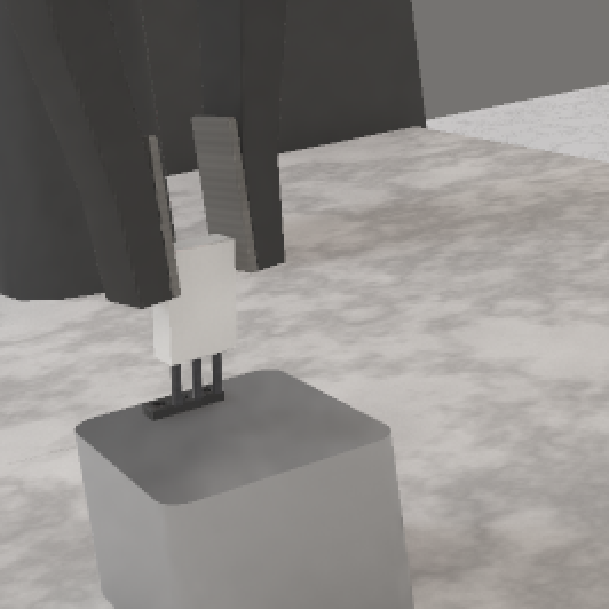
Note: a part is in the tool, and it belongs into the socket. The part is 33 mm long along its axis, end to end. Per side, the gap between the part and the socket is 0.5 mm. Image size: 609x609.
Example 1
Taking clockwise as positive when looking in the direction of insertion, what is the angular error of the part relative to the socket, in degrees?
-13°

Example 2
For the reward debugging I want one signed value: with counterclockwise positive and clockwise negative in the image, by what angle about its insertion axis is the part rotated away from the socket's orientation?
13°

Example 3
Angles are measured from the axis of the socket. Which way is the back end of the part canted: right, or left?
It's canted right.

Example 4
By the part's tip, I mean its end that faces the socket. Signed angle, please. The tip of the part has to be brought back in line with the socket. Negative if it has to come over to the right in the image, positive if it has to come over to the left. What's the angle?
-6°

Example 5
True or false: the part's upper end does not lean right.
false

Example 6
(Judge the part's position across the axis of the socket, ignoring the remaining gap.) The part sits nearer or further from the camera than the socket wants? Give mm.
Nearer, 11.0 mm.

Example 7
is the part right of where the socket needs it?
yes

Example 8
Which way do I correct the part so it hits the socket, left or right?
left
